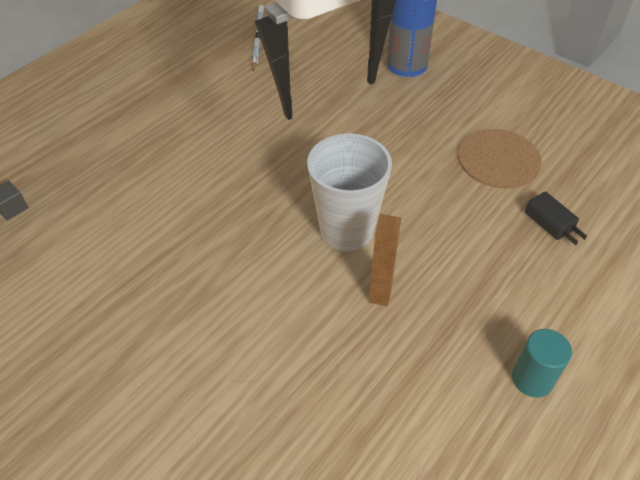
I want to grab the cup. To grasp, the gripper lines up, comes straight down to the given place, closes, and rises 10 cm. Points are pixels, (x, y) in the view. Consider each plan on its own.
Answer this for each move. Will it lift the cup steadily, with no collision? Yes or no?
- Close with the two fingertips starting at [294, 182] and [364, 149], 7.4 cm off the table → No
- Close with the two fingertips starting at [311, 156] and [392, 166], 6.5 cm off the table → No
